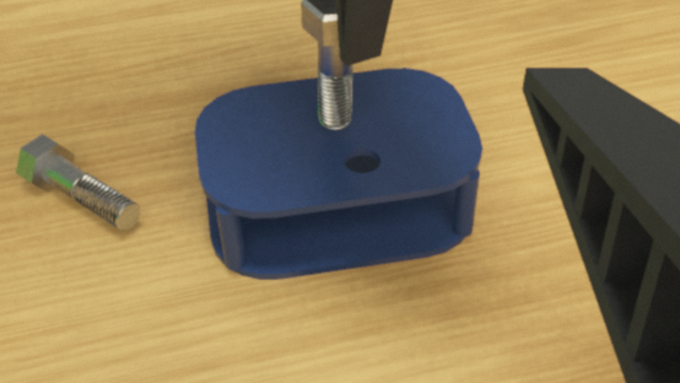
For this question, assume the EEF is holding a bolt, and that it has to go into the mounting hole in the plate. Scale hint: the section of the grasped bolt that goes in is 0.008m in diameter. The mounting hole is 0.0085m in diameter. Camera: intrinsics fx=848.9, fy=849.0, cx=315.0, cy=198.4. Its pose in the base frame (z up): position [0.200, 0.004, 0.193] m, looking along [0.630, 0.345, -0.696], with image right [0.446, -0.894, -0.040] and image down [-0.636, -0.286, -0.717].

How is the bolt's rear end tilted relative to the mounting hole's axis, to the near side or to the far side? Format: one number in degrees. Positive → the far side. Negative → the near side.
-10.1
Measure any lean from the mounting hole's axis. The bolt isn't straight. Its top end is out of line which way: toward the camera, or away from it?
toward
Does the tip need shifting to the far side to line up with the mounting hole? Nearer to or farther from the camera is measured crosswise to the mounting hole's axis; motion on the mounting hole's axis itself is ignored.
No
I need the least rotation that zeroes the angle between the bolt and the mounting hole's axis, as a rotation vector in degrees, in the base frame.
[-6, 8, 0]
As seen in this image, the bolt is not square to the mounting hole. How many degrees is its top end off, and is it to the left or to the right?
1.6 degrees, to the right
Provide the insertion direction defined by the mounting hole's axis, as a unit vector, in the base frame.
[0.00, 0.00, -1.00]
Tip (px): x=335, y=118
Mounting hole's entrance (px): x=362, y=160
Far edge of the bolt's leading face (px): x=335, y=106
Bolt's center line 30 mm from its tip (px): x=335, y=23
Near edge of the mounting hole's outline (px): x=362, y=173
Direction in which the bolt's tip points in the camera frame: [0.01, 0.58, 0.81]
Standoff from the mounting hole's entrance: 4 mm
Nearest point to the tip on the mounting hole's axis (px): x=362, y=147
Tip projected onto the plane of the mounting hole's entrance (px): x=335, y=131
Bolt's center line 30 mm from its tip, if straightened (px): x=331, y=8
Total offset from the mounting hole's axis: 13 mm
